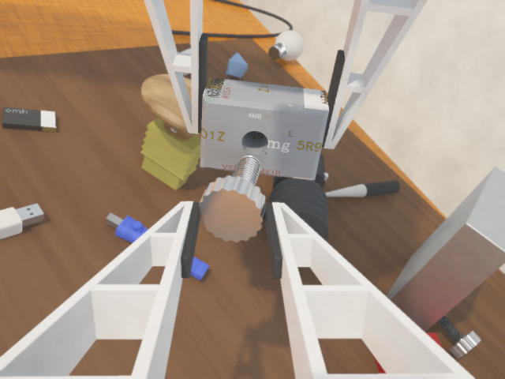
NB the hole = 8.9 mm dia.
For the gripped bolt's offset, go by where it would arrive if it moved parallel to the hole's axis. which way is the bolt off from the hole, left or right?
left
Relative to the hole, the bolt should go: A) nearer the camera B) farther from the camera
A
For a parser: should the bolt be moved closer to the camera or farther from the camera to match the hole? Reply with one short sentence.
It should be moved closer to the camera.
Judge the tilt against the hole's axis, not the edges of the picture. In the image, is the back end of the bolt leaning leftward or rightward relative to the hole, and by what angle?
Leftward, 8.0°
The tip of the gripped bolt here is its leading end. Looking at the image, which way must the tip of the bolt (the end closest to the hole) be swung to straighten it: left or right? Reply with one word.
left
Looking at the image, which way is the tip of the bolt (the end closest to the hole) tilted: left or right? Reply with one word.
right
